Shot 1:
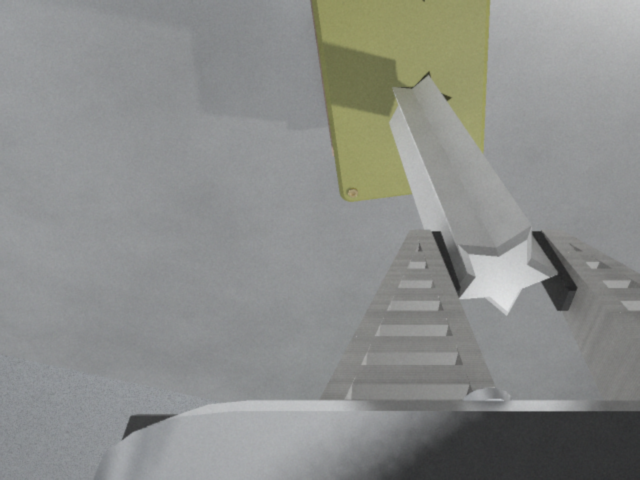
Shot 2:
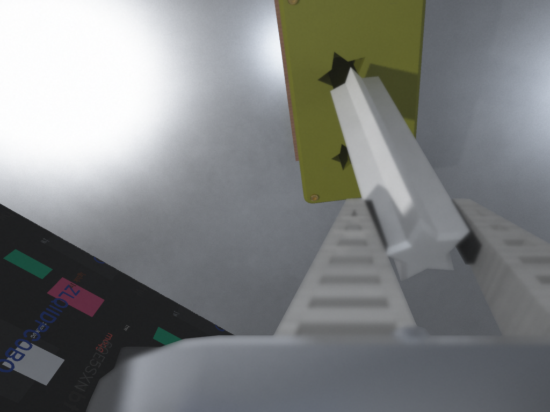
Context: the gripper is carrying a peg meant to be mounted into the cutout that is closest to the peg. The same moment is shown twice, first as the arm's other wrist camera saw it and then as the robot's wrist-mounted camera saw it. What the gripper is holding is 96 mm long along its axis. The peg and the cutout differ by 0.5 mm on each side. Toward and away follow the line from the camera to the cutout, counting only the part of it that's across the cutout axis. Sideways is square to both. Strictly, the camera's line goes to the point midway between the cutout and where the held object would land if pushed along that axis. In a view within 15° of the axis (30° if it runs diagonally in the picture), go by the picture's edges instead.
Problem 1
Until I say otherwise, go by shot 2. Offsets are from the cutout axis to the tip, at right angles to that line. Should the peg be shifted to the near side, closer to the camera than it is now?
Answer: Yes
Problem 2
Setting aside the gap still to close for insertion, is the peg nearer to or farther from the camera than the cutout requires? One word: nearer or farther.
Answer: farther
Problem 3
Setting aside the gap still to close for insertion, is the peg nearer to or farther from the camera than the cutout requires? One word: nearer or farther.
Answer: farther
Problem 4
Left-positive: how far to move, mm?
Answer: 1.9 mm
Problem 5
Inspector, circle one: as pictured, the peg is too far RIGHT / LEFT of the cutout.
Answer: Right
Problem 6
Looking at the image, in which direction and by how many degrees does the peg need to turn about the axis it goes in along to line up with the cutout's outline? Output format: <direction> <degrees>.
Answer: counterclockwise 8
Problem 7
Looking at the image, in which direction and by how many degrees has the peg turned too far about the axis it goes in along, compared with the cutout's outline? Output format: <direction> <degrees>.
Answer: clockwise 8
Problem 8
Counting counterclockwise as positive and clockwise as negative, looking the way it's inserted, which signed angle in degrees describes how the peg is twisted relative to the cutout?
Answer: -8°
